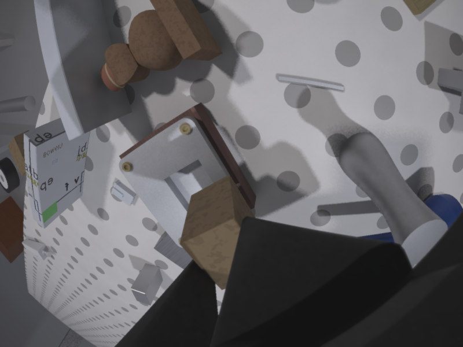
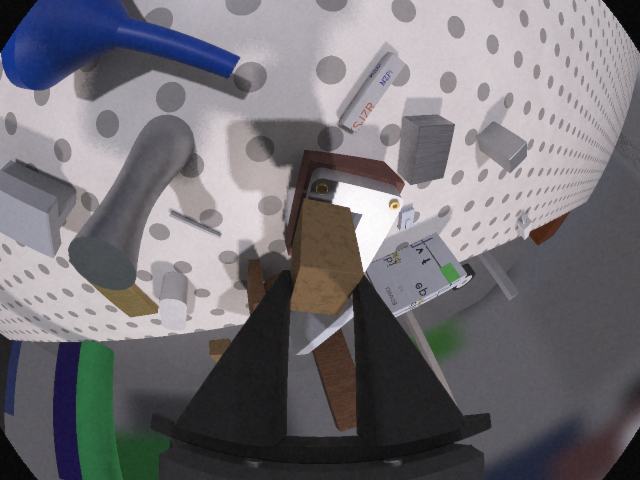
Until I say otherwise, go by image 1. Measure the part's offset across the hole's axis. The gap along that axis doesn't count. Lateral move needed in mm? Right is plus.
-17 mm

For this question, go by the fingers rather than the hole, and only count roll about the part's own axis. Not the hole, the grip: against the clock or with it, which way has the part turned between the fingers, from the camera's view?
with

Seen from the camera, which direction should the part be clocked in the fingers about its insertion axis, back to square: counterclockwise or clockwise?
counterclockwise

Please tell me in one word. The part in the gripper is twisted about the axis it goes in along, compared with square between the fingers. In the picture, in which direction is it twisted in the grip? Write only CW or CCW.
CW

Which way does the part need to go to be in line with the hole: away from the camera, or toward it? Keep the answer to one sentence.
It needs to go toward the camera.
